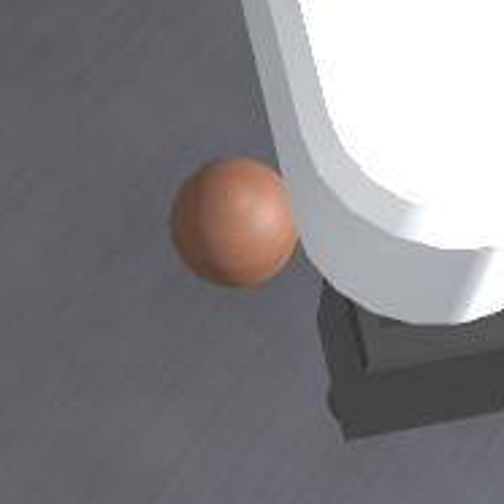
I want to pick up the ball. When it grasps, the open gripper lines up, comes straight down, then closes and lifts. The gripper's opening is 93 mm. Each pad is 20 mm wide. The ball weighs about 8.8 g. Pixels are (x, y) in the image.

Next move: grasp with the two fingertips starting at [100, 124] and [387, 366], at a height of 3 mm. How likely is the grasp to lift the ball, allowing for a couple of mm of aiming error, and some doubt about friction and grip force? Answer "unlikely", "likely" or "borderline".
likely
